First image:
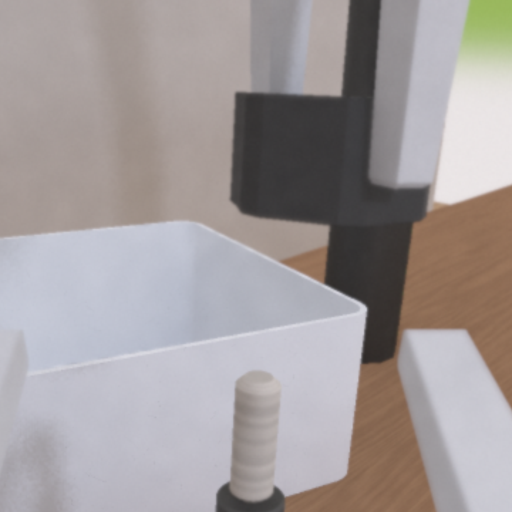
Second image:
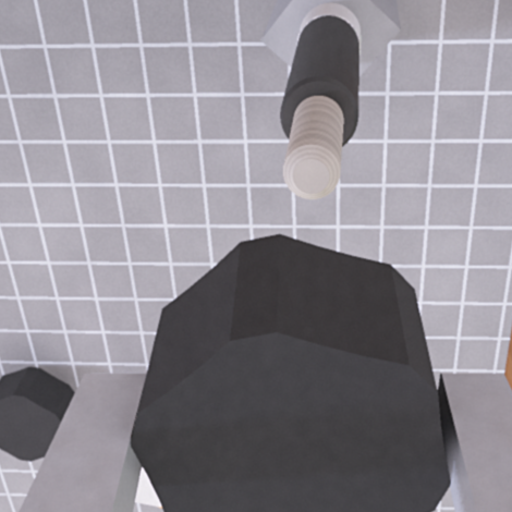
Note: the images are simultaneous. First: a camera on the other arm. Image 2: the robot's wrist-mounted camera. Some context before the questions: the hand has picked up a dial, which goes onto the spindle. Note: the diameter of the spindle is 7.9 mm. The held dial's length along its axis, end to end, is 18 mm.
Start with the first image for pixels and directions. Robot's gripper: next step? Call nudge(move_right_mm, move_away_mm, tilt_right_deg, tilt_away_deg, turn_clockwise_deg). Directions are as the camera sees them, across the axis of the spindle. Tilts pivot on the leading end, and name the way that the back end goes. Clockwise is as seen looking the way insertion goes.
nudge(-8.6, -4.6, 0, -4, 0)
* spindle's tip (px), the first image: [258, 376]
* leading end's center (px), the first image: [324, 210]
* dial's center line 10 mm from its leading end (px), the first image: [330, 146]
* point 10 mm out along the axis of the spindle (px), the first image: [262, 322]
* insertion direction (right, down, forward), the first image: [-0.04, 0.93, 0.37]
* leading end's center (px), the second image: [294, 355]
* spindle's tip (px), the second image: [311, 176]
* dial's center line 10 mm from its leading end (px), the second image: [294, 413]
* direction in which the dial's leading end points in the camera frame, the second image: [0.00, -0.62, 0.78]
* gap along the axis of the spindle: 28.3 mm
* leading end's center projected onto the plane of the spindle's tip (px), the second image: [308, 241]
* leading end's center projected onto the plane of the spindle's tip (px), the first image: [309, 369]
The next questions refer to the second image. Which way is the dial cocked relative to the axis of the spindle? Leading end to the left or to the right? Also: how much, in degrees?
4° left
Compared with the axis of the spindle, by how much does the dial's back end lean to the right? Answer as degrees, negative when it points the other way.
+4
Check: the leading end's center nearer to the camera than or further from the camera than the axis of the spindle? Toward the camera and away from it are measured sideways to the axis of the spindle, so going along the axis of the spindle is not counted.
further
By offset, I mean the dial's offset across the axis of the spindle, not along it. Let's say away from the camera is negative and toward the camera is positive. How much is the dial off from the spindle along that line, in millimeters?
-9.7 mm
